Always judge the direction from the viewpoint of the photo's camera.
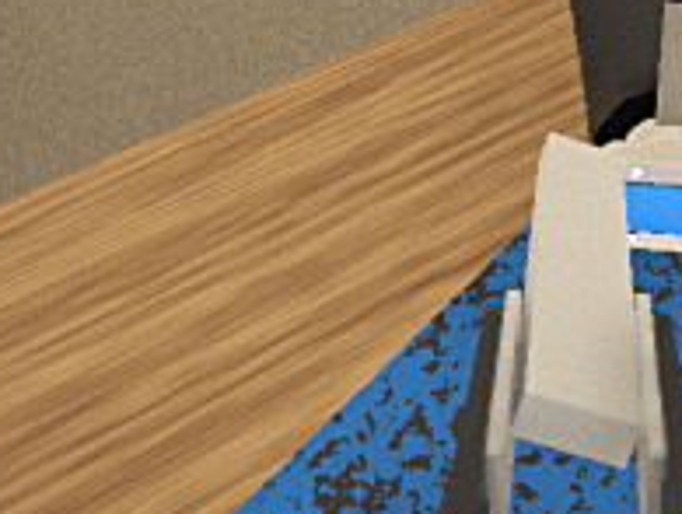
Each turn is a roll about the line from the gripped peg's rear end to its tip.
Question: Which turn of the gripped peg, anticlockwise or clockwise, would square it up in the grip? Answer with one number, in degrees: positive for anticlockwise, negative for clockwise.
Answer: 18
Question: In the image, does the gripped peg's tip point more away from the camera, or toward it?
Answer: Away
